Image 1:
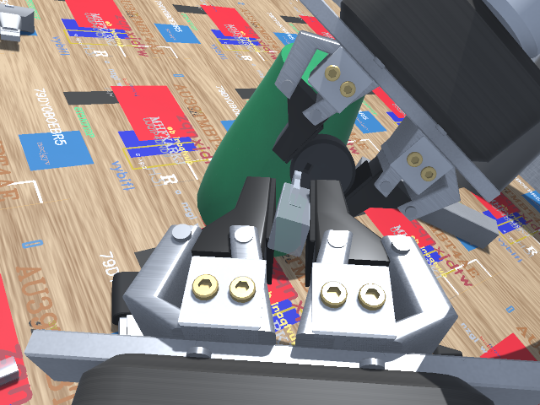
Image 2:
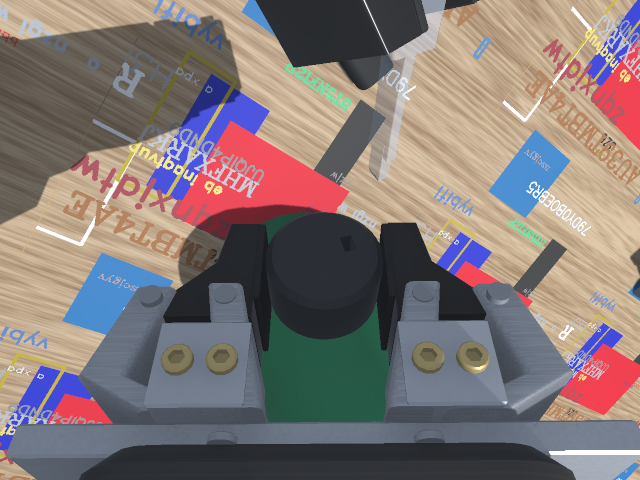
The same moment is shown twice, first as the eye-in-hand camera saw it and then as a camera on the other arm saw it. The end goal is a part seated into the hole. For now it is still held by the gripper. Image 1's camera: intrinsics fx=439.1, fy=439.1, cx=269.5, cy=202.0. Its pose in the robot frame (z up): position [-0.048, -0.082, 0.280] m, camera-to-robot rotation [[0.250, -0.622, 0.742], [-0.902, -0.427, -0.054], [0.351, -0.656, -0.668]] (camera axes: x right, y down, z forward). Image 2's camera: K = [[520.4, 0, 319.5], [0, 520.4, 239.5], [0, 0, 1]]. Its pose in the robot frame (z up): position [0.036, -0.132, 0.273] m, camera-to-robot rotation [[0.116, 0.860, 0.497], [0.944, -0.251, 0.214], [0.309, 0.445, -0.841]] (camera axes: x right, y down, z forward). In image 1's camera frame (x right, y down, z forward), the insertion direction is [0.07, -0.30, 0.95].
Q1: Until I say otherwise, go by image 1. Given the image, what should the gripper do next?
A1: Turn the part 12° clockwise, as seen from its rear end. Shift the part 4 mm to the right and 2 mm toward the bottom of the picture. Then push it straight in.
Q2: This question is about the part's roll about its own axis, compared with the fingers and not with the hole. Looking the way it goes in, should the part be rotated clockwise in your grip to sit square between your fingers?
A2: No
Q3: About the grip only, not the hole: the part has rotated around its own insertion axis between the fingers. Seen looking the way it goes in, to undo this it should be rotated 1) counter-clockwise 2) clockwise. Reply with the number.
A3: 1
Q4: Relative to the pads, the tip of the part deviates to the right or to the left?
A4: right
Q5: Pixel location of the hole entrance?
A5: [308, 168]
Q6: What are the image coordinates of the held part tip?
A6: [296, 175]
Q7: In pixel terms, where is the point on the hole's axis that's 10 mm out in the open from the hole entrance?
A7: [308, 174]
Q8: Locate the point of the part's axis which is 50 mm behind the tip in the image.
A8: [290, 221]
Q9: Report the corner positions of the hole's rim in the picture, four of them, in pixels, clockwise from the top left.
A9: [307, 162], [313, 165], [308, 174], [302, 171]
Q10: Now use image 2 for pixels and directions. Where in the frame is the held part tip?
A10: [377, 175]
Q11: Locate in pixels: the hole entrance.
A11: [348, 243]
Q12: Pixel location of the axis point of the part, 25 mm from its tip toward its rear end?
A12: [395, 66]
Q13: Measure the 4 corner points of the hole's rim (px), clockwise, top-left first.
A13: [339, 237], [351, 234], [357, 249], [345, 251]
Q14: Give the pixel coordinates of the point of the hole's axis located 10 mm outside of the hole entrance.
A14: [350, 215]
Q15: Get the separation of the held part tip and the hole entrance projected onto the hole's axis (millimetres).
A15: 21 mm
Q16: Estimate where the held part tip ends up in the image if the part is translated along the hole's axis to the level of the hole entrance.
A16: [368, 238]
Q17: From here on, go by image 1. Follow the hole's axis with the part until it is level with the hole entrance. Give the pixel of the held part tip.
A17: [297, 162]
